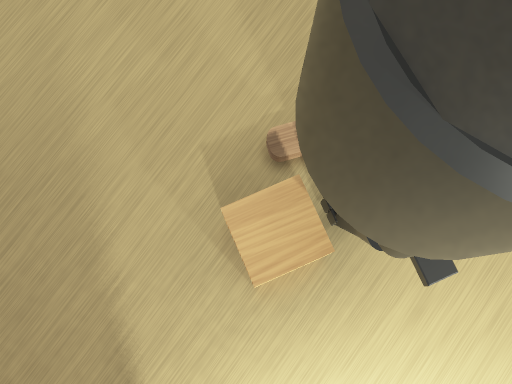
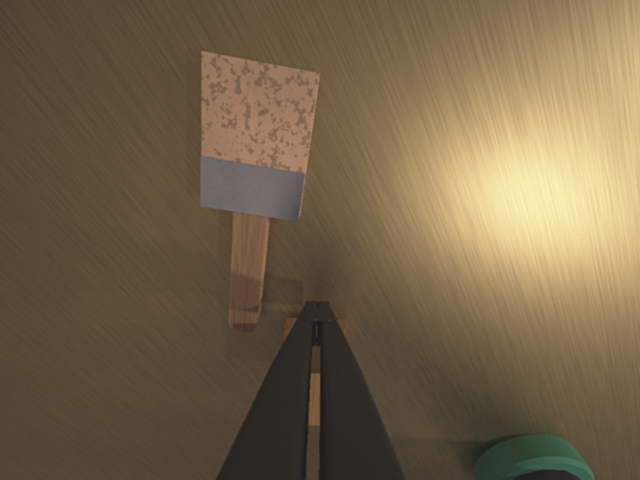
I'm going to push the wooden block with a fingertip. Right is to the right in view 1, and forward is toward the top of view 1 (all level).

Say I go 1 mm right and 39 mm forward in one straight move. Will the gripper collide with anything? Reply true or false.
false
